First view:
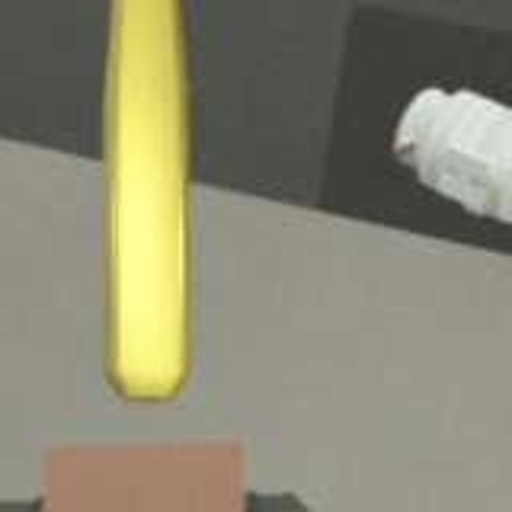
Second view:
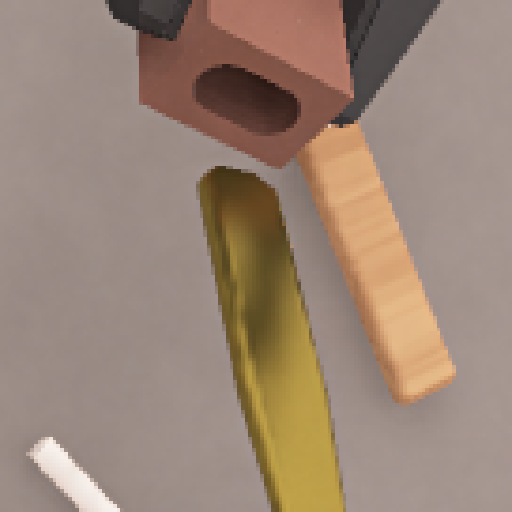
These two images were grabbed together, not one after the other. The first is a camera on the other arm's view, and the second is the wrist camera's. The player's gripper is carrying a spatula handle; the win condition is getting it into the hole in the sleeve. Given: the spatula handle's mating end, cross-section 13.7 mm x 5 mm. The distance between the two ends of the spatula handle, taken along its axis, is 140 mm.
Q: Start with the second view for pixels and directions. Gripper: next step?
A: Tilt the spatula handle's tail end 5.2° to the left and 8.2° further from the camera, pivoting on its leading end. Twist it 12.8° clockwise, as seen from its tail end. Shift the spatula handle 3.1 mm to the right and 3.4 mm nearer to the camera. Then guide it straight in.
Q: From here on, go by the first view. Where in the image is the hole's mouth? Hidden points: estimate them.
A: (145, 467)
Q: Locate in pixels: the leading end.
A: (146, 399)
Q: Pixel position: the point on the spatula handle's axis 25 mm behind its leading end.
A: (146, 246)
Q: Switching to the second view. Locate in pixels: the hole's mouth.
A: (247, 100)
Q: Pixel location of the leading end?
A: (234, 176)
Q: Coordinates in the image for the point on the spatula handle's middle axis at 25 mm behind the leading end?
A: (257, 280)
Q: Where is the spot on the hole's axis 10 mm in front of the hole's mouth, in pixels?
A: (251, 145)
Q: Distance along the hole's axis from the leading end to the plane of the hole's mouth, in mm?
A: 13.0 mm
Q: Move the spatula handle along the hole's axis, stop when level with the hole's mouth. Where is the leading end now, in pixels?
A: (229, 117)
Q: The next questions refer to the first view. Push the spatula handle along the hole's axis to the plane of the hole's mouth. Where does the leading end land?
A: (148, 477)
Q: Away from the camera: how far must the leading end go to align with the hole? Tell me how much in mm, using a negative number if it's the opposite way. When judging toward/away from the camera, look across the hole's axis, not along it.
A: -4.6
